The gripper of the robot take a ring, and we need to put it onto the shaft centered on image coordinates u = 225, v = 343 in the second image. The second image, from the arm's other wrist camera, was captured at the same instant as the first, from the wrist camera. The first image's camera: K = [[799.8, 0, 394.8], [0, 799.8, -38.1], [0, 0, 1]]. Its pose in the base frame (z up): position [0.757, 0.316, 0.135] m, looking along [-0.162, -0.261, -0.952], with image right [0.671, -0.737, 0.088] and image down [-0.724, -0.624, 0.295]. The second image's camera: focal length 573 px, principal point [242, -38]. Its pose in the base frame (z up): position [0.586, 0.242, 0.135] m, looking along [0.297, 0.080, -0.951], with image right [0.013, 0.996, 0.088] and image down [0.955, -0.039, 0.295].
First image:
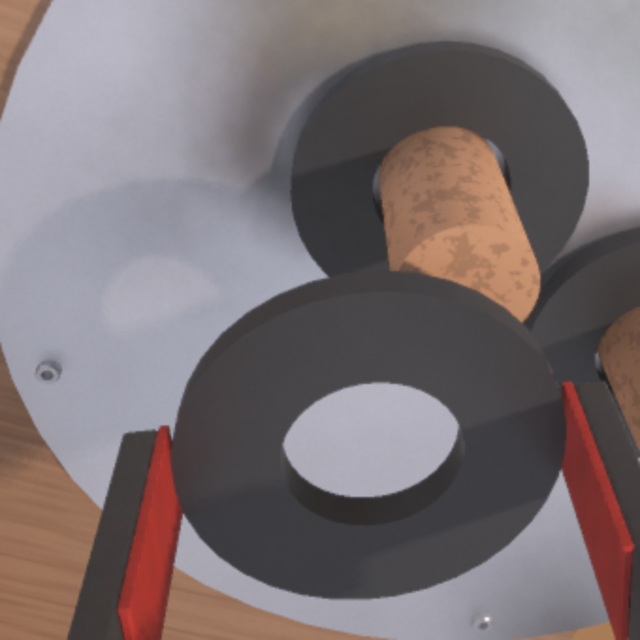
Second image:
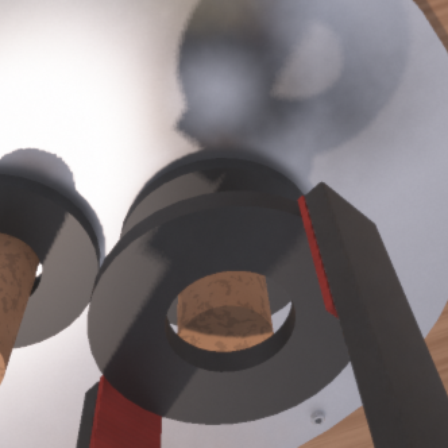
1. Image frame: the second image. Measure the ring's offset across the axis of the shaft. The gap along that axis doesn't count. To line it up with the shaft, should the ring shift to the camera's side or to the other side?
the other side

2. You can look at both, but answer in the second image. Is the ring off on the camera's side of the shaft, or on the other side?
the camera's side

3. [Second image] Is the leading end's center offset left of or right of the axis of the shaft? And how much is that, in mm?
1.4 mm right
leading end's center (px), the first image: [371, 429]
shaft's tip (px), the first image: [467, 288]
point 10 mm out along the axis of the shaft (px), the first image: [479, 337]
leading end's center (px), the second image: [229, 303]
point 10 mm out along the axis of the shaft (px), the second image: [228, 387]
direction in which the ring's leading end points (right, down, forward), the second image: [-0.09, -0.29, 0.95]
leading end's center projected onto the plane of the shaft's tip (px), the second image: [226, 267]
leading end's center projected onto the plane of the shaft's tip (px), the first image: [367, 379]

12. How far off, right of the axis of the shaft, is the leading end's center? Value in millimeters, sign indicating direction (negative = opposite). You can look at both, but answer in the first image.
-17.3

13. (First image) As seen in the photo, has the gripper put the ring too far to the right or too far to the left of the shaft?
It has put it too far to the left.
